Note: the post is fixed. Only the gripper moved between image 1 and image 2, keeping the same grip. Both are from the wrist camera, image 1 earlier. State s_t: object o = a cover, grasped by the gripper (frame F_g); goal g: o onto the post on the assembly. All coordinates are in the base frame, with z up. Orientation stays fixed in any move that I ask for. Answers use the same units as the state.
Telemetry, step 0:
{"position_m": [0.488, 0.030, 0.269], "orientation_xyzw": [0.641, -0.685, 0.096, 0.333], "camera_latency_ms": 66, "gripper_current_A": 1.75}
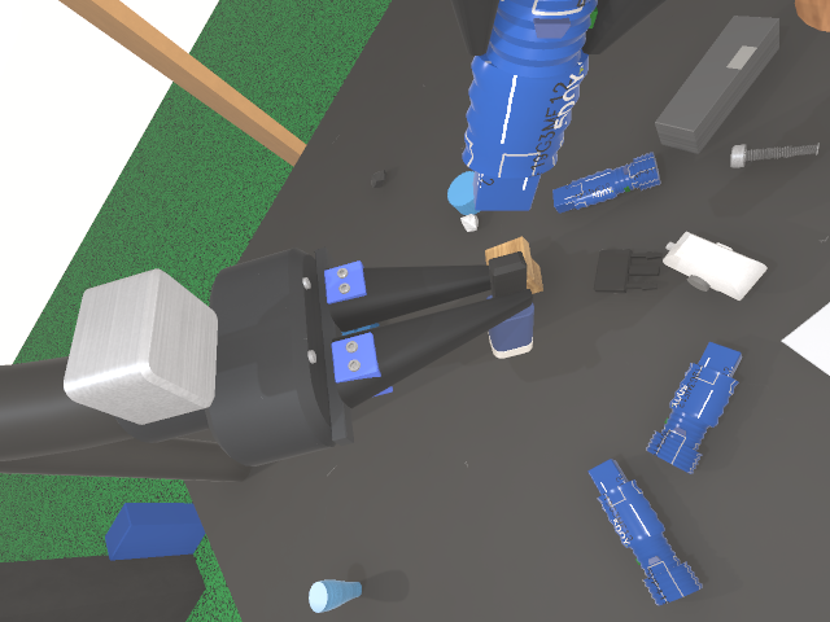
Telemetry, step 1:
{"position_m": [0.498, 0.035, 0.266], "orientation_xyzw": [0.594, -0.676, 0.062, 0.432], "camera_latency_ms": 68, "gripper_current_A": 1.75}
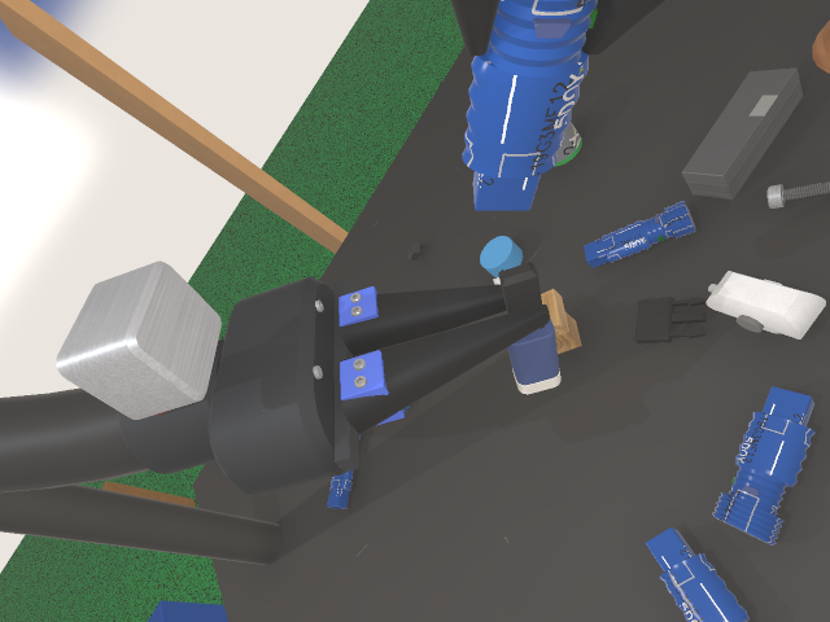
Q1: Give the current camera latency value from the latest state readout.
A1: 68 ms
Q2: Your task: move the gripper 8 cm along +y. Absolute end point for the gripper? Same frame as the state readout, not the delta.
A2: [0.498, 0.115, 0.266]
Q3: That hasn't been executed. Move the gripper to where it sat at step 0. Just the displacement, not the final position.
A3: [-0.010, -0.005, 0.003]
